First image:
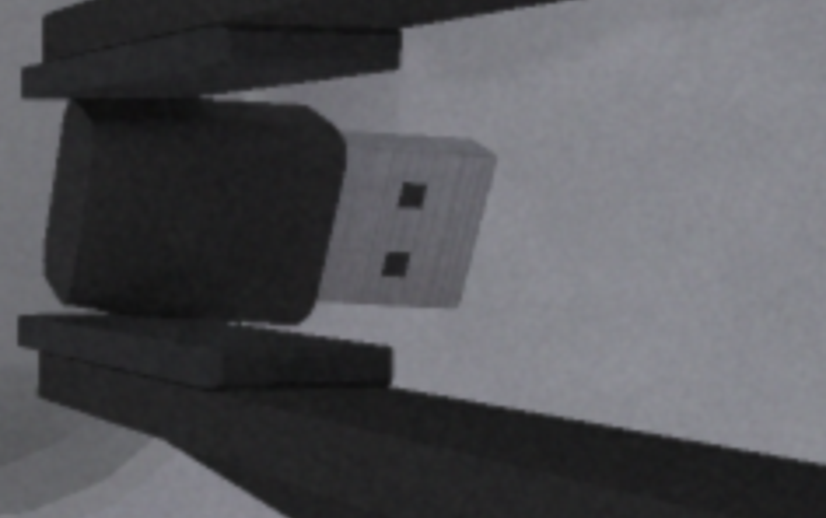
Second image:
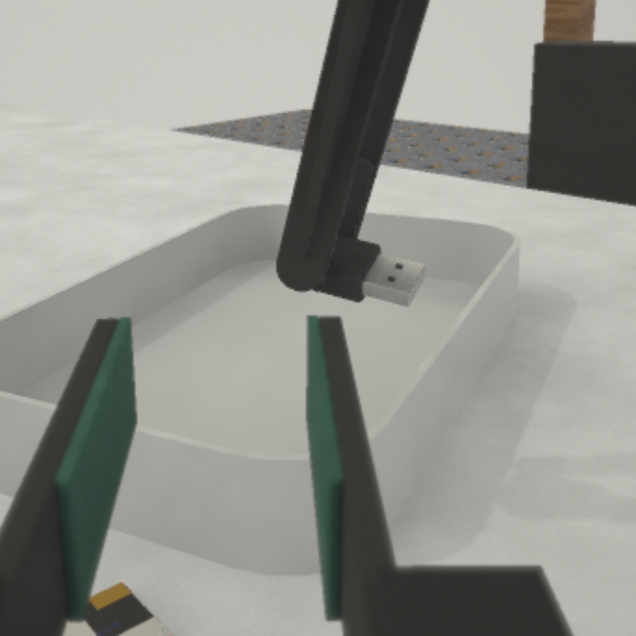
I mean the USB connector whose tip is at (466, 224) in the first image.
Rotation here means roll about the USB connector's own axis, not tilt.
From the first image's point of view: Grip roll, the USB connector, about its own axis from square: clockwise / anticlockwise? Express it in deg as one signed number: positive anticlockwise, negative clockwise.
-19

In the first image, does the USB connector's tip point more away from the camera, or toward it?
away

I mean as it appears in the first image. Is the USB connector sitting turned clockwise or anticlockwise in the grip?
clockwise

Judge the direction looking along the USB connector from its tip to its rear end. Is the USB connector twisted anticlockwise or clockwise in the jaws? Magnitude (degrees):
19 deg anticlockwise
